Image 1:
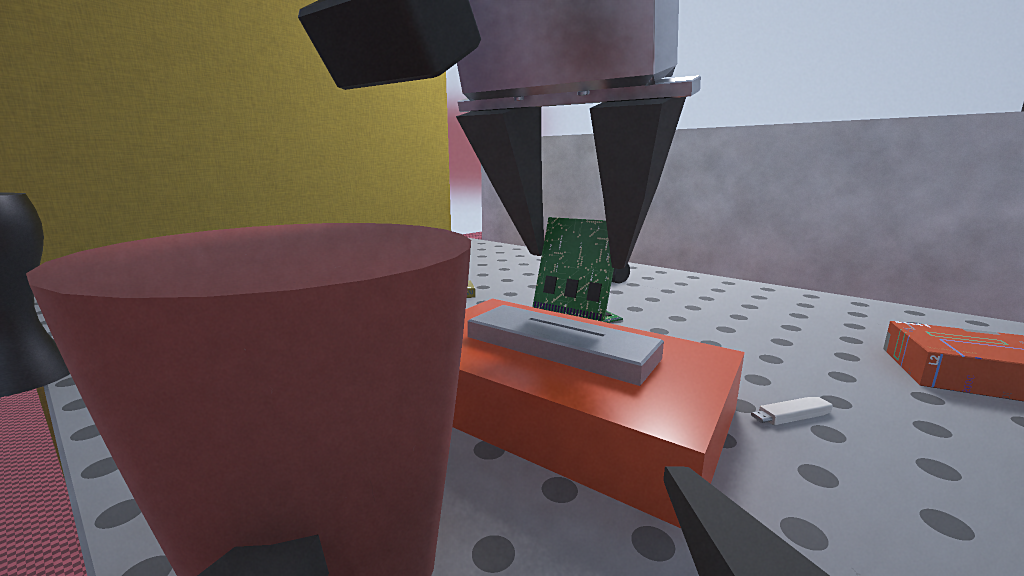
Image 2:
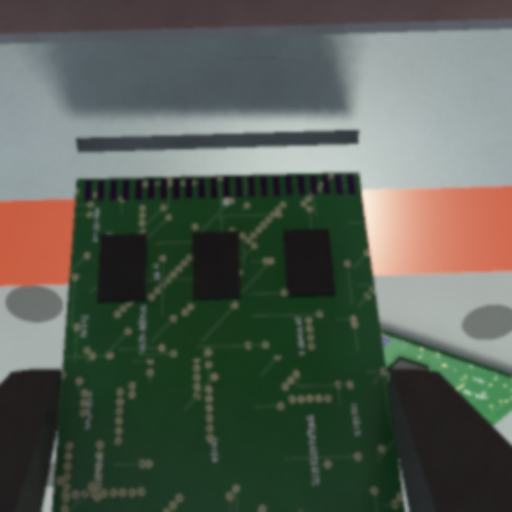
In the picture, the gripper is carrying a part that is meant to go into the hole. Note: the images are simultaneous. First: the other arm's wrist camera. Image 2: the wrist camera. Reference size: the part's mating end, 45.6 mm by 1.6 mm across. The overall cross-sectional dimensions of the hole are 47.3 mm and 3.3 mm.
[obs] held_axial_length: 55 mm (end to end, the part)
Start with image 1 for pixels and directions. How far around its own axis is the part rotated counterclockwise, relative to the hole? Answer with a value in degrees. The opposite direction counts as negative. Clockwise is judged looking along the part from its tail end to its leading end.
-2
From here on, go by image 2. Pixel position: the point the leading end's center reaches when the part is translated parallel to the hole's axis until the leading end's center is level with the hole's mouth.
(218, 146)
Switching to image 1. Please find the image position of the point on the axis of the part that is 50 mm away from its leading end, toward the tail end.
(581, 228)
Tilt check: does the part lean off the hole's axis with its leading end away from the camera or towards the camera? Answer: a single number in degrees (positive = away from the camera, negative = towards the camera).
-17
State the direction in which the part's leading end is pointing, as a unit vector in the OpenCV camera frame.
[-0.18, 0.98, -0.02]
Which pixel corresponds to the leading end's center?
(566, 314)
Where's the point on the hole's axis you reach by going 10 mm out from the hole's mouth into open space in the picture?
(565, 310)
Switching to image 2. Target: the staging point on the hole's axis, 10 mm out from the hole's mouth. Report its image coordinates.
(218, 184)
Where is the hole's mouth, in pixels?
(217, 141)
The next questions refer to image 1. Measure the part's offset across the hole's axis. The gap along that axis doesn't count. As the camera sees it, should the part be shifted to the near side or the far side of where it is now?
the near side
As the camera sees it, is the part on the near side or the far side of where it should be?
the far side
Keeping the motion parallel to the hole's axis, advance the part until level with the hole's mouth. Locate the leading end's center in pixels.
(566, 326)
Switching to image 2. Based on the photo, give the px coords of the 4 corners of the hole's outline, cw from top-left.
(75, 137), (359, 129), (358, 144), (77, 152)
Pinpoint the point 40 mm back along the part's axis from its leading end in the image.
(226, 449)
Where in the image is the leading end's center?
(218, 176)
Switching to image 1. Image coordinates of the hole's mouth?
(565, 326)
